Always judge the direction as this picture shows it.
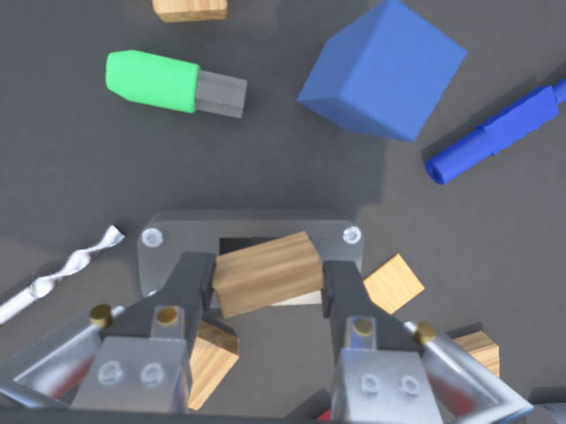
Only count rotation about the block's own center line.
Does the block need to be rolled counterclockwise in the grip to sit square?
No
